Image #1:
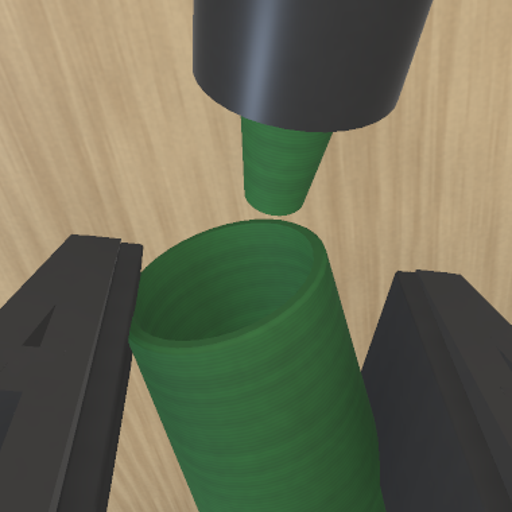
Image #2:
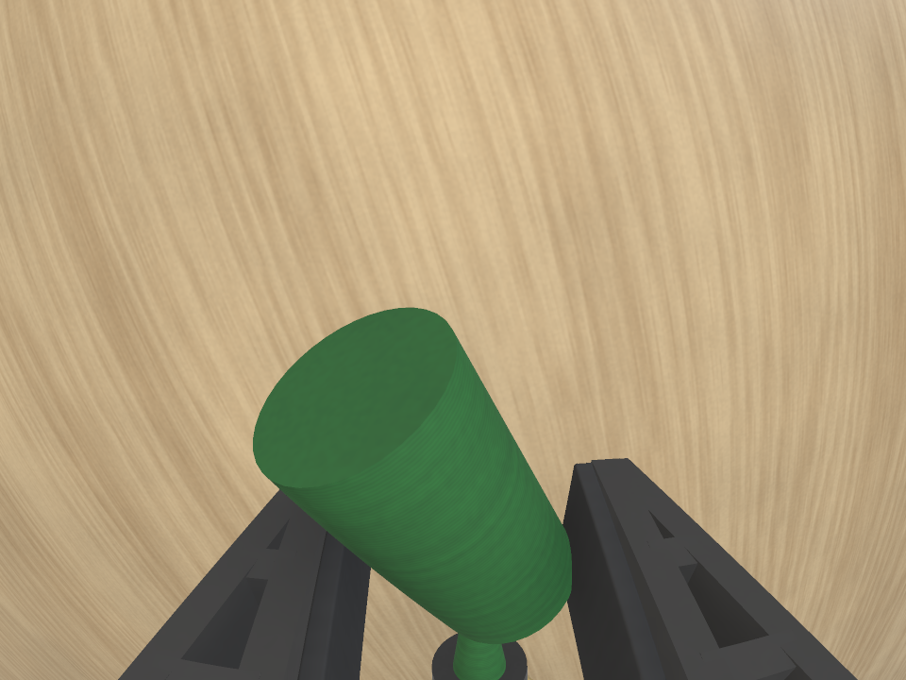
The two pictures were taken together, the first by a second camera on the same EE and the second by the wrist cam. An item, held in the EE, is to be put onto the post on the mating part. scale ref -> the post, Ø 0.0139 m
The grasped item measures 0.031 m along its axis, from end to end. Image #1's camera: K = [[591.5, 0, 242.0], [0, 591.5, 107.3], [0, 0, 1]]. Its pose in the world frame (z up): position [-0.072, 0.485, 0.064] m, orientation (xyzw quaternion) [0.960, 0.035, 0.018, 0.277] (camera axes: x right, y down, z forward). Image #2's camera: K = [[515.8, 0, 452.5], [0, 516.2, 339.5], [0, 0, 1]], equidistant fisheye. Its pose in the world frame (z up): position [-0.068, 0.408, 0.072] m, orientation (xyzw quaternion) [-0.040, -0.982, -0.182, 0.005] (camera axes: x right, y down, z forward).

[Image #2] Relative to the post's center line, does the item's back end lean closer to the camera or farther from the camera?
closer
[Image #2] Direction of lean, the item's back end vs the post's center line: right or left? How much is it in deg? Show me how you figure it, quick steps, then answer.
Leading end at (503, 574)
30 mm back along its center line: (354, 396)
If it were straight, that would be at (502, 308)
The difference has a component of 142.9 px left
At about 13.47 px/mm, that's 142.9 / 13.47 = 10.6 mm
Its back end leans asin(10.6 / 30) = 21° that way, so its leading end points right
Answer: 21° left
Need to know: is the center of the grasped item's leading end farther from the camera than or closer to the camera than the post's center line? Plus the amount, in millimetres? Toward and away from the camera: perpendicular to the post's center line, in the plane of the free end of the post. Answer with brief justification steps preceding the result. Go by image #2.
Image #2: leading end at (503, 574), post at (478, 622)
Image #1: leading end at (221, 273), post at (274, 195)
Let g be the gap along the axis, d the offset away from image #2's camera, and s the offset to the right in image #2
s ≈ 2.9 mm
In image #2 it looks 5.2 mm out along the axis: 0.61 g + 0.79 d - 0.03 s = 5.2
In image #1 it looks 6.6 mm out along the axis: 0.77 g - 0.62 d + 0.16 s = 6.6
Solving: g = 8.2 mm, d = 0.3 mm
Answer: 0.3 mm farther
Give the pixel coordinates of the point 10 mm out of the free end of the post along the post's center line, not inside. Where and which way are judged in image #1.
(257, 292)
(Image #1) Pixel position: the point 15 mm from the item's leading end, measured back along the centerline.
(273, 424)
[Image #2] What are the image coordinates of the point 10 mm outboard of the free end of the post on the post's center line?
(476, 566)
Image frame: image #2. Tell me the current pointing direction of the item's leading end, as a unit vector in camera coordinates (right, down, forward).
[0.41, 0.72, 0.56]
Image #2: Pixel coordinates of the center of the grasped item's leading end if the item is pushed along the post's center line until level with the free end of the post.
(503, 619)
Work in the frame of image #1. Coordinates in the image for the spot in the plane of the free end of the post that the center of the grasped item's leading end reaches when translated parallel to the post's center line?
(231, 191)
